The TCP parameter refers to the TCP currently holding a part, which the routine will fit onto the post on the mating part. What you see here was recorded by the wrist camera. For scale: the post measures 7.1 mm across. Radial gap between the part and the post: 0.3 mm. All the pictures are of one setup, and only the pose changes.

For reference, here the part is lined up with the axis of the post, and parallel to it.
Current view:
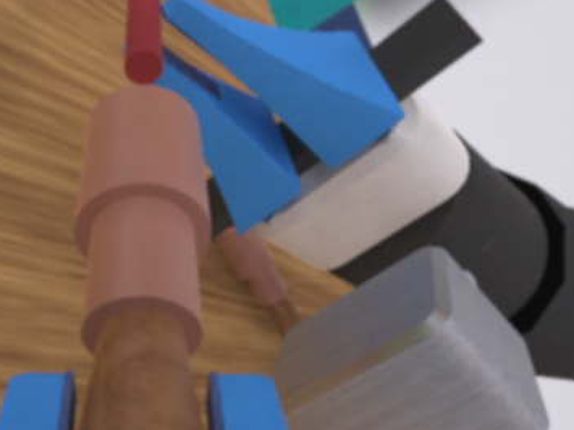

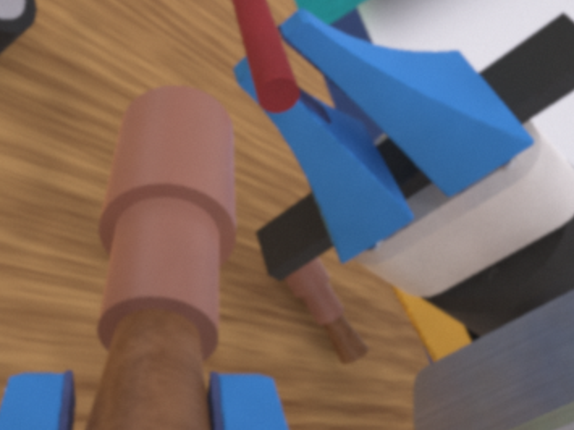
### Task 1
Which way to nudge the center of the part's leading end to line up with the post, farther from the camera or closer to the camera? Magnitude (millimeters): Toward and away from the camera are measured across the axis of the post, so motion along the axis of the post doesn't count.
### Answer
farther, 4 mm
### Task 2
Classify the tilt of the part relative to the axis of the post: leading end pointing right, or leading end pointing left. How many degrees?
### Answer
right, 5.2°
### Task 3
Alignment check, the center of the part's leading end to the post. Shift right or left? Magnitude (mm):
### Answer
right, 17 mm
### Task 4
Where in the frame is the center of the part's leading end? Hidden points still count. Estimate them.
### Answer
(176, 132)
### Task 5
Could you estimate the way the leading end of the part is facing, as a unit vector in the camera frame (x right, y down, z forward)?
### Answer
[0.09, -0.61, 0.79]
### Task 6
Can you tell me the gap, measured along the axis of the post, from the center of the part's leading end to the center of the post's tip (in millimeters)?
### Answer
11 mm

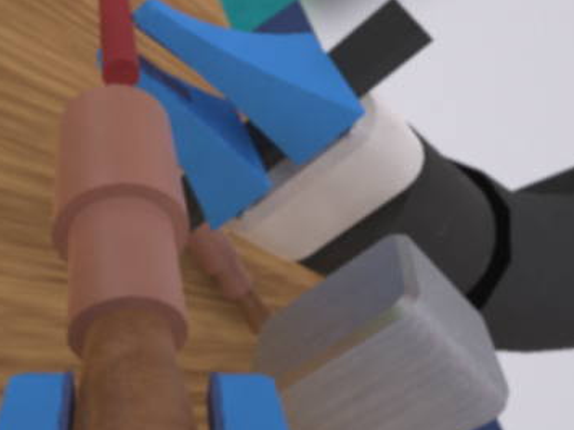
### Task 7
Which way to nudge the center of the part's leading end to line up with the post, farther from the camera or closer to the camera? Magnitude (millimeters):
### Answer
farther, 4 mm
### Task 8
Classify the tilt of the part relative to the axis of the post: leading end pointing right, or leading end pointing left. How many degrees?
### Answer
0.0°
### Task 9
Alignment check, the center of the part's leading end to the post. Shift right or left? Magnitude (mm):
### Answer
right, 2 mm
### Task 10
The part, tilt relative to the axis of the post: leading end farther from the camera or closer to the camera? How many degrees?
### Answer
0.0°
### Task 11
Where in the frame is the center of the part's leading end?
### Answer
(114, 131)
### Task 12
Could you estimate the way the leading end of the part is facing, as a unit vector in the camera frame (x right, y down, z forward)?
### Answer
[-0.08, -0.61, 0.79]
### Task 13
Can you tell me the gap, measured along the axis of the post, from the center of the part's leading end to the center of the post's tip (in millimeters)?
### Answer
22 mm

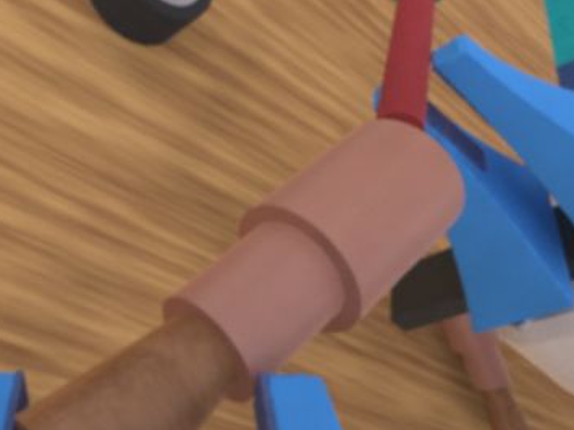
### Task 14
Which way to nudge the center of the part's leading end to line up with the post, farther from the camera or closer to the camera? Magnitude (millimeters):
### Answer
farther, 1 mm
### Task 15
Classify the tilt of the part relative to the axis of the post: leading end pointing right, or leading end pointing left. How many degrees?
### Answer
right, 26.7°
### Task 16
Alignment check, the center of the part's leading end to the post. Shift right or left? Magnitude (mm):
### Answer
left, 1 mm
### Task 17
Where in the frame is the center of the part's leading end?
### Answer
(400, 176)
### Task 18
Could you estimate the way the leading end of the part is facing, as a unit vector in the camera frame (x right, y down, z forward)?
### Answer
[0.74, -0.46, 0.48]
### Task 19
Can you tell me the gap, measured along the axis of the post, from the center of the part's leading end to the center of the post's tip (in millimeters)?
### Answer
12 mm

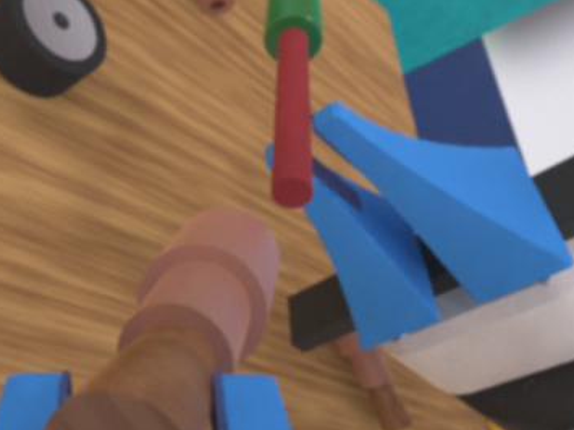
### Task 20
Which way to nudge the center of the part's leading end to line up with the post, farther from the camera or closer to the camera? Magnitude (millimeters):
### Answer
closer, 5 mm
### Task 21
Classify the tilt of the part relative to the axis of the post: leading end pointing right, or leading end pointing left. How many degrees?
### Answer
right, 4.9°
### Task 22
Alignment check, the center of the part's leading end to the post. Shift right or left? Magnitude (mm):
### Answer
right, 10 mm
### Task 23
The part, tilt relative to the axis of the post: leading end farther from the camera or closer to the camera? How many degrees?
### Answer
farther, 28.1°
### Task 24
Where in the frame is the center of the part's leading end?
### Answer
(226, 257)
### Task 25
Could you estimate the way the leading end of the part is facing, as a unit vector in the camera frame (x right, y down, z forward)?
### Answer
[0.28, -0.14, 0.95]
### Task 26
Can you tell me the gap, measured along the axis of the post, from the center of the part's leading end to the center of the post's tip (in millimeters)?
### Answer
12 mm

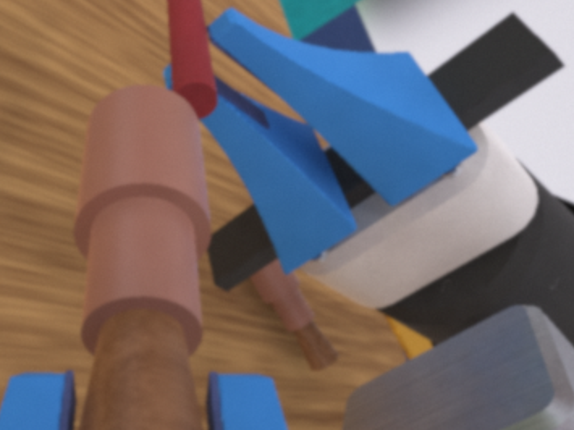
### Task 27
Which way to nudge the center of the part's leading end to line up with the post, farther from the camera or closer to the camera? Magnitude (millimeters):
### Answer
closer, 2 mm
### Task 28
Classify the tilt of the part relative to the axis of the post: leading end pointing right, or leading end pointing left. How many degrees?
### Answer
0.0°
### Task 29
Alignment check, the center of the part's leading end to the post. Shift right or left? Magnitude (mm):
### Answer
right, 8 mm
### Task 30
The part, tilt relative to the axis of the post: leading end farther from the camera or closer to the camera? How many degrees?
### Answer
0.0°
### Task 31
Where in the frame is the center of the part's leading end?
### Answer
(143, 131)
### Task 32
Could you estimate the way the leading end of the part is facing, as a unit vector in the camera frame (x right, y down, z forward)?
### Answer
[0.00, -0.61, 0.79]
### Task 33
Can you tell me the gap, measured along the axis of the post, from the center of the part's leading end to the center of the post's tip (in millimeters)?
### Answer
5 mm

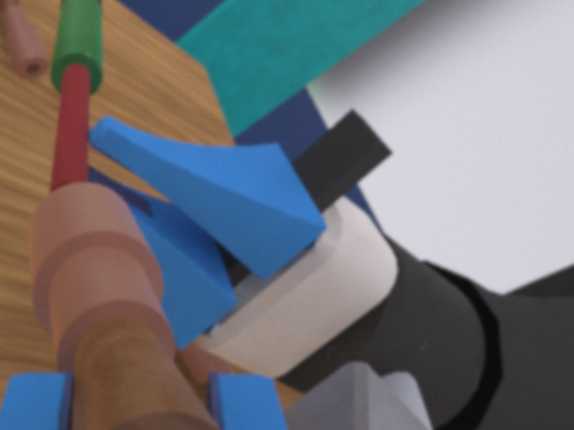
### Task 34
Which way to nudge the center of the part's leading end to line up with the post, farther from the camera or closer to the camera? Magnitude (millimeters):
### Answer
farther, 2 mm
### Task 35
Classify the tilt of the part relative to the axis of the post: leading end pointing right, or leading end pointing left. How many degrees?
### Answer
left, 6.2°
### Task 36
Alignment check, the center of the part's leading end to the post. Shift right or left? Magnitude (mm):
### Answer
left, 3 mm
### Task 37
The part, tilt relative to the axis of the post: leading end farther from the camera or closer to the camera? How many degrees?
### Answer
farther, 16.3°
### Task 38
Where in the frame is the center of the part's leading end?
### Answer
(81, 231)
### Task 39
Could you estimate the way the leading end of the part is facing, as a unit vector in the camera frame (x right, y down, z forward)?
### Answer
[-0.20, -0.24, 0.95]
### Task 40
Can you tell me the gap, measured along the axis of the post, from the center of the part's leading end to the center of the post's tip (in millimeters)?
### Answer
13 mm
